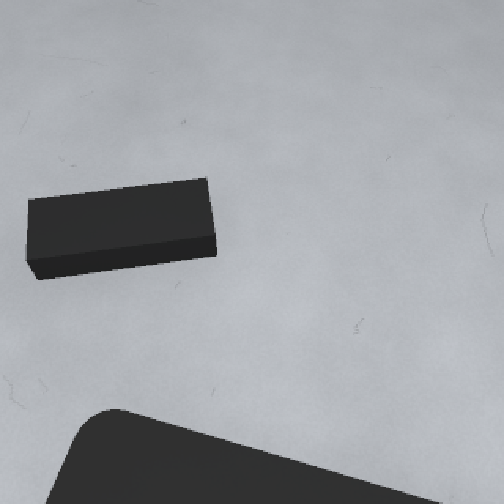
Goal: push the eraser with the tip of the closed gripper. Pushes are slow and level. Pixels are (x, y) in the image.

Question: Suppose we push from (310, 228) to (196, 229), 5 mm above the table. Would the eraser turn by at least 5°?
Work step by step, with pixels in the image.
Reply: In the image, it goes mostly left.
The center of mass is at (123, 228).
The push's line passes through the center of mass.
Pushing left, through the center of mass, slides it with almost no turn.
Answer: No
